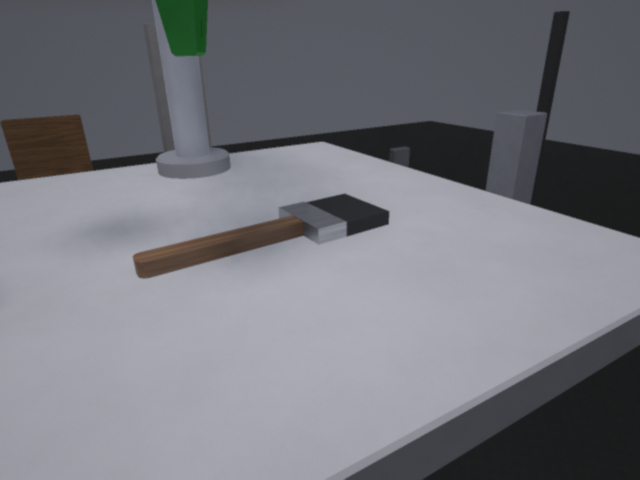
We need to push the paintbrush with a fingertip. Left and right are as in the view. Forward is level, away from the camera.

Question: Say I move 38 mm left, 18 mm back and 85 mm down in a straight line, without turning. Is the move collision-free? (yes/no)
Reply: yes
